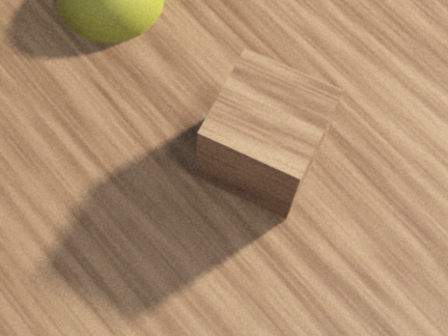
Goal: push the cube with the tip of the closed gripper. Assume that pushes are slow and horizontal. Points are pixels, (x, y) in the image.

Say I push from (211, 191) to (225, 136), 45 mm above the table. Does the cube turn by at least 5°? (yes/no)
yes
